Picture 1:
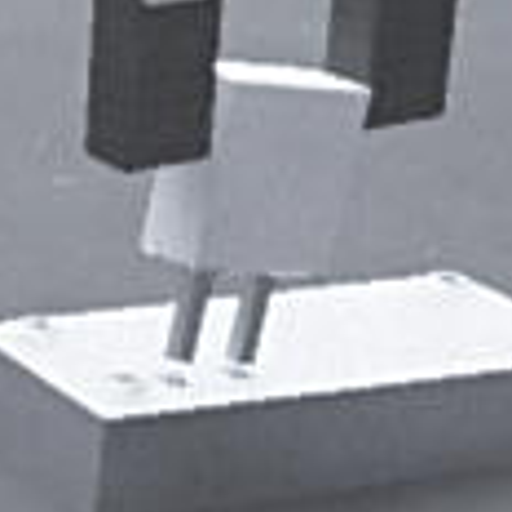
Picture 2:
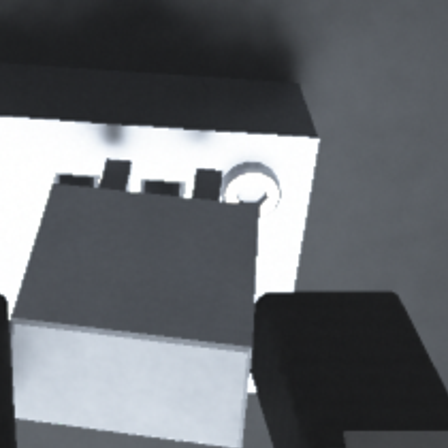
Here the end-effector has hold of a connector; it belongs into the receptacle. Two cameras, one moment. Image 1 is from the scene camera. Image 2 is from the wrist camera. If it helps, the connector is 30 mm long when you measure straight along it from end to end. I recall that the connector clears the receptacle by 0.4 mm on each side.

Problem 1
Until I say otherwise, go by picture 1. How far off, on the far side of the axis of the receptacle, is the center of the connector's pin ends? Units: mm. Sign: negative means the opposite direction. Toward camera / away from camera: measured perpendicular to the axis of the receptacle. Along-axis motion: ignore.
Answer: -5.6
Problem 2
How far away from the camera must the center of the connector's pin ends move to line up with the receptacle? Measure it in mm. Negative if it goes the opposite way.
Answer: 5.6
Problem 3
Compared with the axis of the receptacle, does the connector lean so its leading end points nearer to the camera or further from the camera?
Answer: nearer
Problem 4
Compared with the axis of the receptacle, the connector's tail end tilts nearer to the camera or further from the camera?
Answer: further
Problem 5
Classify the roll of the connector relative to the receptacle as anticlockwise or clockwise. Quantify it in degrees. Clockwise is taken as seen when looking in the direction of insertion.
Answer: 3° anticlockwise
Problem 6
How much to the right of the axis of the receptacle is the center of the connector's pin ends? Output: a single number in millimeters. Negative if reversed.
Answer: -0.2
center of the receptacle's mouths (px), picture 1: [209, 375]
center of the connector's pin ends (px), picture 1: [209, 361]
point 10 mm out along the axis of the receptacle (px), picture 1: [220, 286]
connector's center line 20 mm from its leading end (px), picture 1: [252, 174]
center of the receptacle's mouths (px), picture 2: [118, 196]
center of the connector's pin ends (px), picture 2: [163, 175]
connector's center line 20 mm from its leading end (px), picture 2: [140, 302]
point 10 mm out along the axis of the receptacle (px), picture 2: [122, 253]
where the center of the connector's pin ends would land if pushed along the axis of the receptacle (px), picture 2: [160, 157]
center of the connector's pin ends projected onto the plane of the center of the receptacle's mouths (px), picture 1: [204, 393]
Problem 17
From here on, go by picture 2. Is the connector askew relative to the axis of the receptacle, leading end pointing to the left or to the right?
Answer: right
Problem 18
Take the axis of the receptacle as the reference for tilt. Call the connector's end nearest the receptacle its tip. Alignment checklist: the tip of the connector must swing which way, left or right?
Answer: left
